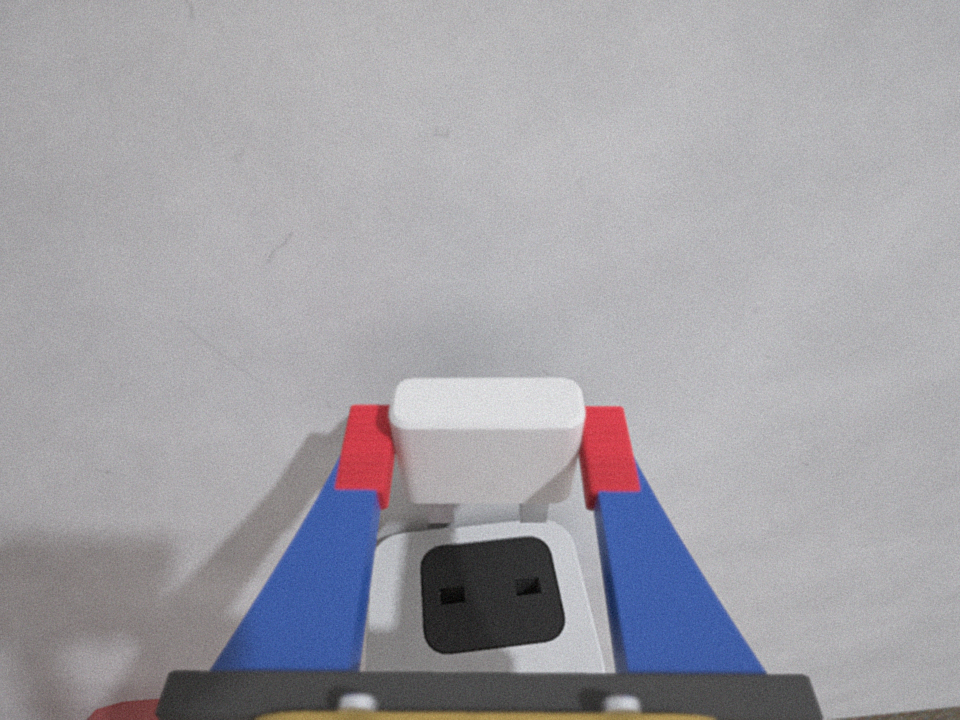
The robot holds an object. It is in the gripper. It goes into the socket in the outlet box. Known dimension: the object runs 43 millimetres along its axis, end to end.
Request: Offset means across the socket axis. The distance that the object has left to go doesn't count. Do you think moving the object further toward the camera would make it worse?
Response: No
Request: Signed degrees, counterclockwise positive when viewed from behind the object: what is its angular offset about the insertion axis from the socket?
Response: -7
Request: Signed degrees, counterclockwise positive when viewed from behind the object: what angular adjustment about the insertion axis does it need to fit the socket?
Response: +7
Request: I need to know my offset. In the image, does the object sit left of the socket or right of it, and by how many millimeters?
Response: Left of it, 1.2 mm
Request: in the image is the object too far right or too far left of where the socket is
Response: too far left
